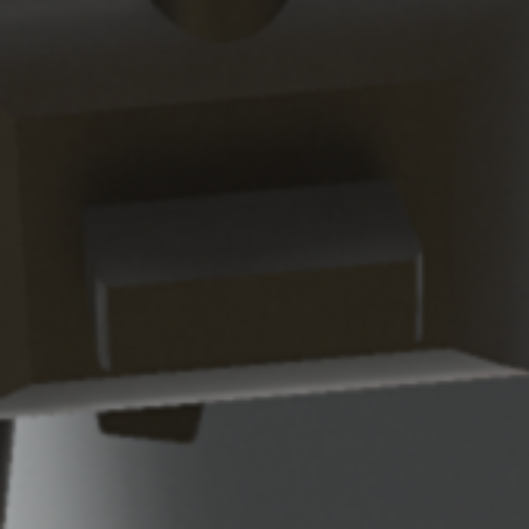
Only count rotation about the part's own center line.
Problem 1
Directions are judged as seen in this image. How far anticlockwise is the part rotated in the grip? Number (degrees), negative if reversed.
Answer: 13

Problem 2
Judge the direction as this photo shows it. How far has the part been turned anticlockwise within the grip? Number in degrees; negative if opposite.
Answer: 13
